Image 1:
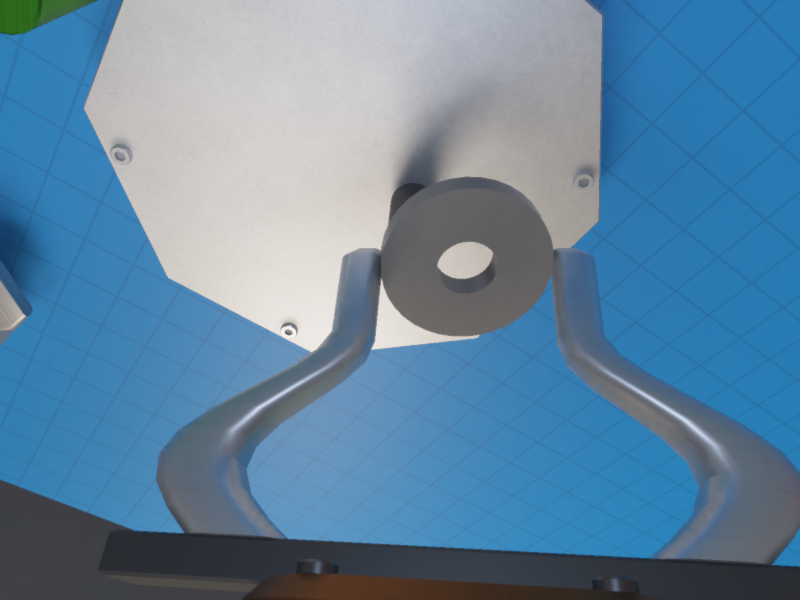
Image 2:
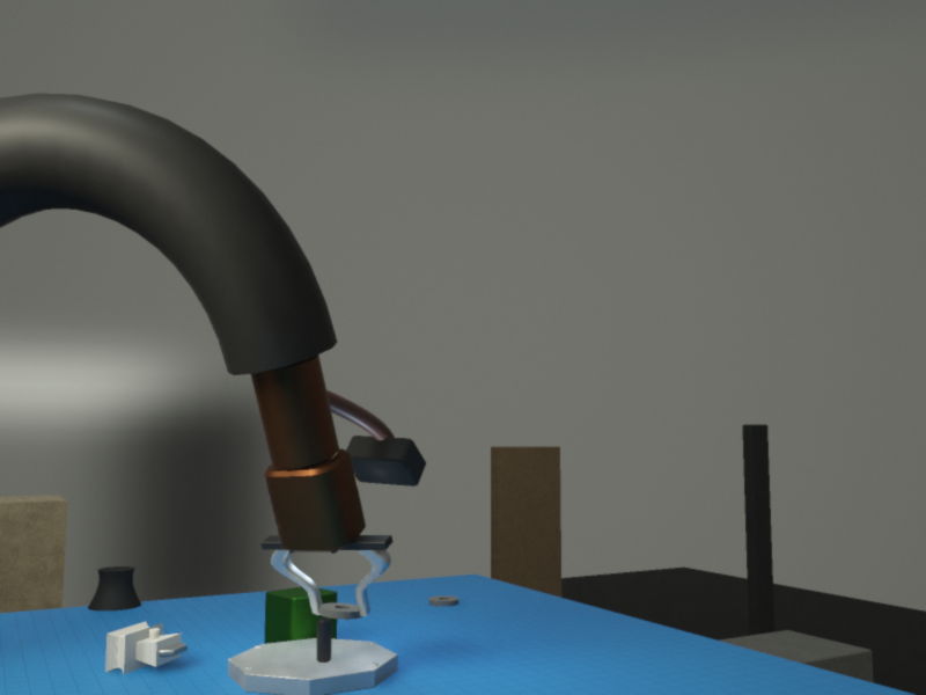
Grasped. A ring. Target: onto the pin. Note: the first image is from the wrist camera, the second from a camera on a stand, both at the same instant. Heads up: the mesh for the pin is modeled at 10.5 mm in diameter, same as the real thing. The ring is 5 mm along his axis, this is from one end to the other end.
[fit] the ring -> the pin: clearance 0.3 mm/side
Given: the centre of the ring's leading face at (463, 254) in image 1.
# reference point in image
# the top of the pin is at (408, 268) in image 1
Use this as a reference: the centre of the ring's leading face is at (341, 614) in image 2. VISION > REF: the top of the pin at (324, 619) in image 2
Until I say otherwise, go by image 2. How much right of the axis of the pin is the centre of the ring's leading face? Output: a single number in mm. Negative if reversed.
12
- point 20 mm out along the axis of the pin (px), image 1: (405, 332)
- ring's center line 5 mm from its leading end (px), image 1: (466, 267)
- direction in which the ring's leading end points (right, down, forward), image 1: [-0.03, -0.57, 0.82]
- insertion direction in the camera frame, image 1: [0.04, -0.60, 0.80]
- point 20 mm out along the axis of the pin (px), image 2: (325, 590)
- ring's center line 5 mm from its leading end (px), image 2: (342, 607)
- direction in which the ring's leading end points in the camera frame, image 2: [-0.09, 0.99, -0.11]
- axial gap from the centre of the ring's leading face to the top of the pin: 3 mm
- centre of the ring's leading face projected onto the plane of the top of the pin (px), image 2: (341, 619)
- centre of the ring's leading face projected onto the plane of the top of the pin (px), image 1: (463, 245)

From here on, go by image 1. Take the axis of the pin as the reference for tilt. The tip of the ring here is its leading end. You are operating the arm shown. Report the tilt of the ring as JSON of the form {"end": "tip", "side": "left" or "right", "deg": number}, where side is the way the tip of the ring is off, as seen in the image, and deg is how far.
{"end": "tip", "side": "left", "deg": 4}
